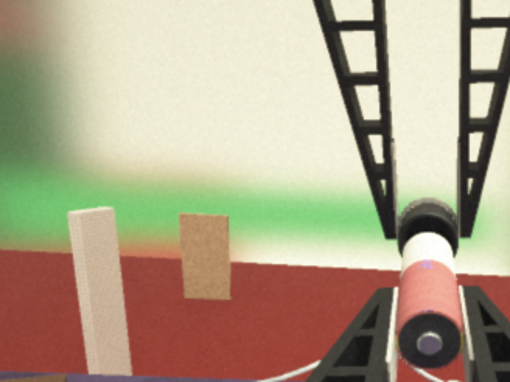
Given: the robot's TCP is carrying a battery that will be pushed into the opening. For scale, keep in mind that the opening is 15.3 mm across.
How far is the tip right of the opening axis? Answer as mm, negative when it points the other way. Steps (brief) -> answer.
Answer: Tip at (427, 256), opening at (428, 243)
Gap along the axis ≈ 28.2 mm
Pushed straight in, it lands at (427, 235)
Its miss has a component of 0.2 px left
Scale that way ≈ 2.96 px/mm
Offset = 0.2 / 2.96 = 0.1 mm
Answer: -0.1
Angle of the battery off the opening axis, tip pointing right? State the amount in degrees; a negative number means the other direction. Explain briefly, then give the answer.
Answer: Tip at (427, 256)
50 mm back along its center line: (429, 341)
If it were straight, that would be at (426, 319)
The difference has a component of 3.2 px right
At about 4.98 px/mm, that's 3.2 / 4.98 = 0.6 mm
Its rear end leans asin(0.6 / 50) = 1° that way, so its tip points left
Answer: -1
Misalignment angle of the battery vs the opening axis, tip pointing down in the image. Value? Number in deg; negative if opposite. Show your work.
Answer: Tip at (427, 256)
50 mm back along its center line: (429, 341)
If it were straight, that would be at (426, 319)
The difference has a component of 22.4 px down in the image
At about 4.59 px/mm, that's 22.4 / 4.59 = 4.9 mm
Its rear end leans asin(4.9 / 50) = 6° that way, so its tip points up in the image
Answer: -6
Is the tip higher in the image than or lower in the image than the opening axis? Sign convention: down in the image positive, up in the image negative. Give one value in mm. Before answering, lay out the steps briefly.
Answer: Tip at (427, 256), opening at (428, 243)
Gap along the axis ≈ 28.2 mm
Pushed straight in, it lands at (427, 235)
Its miss has a component of 8.4 px up in the image
Scale that way ≈ 2.92 px/mm
Offset = 8.4 / 2.92 = 2.9 mm
Answer: -2.9
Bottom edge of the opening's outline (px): (428, 265)
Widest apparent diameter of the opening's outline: 45 px
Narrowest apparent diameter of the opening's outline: 44 px
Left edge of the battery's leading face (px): (402, 256)
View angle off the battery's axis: 20 degrees
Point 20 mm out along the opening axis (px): (427, 259)
